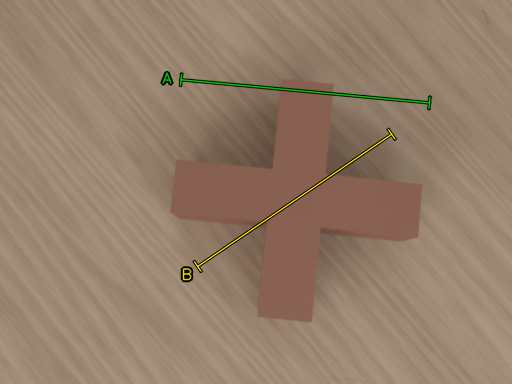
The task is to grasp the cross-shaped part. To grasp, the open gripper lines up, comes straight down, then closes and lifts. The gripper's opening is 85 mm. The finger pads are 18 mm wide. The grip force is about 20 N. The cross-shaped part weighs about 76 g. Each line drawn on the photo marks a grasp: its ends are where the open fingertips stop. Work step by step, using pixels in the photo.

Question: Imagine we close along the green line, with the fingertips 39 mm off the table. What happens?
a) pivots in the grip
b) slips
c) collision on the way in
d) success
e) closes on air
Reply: Open fingertips: [181, 79] and [429, 102]
Way in: clear.
Between the pads: nothing. They close 9 mm short of it.
Answer: e
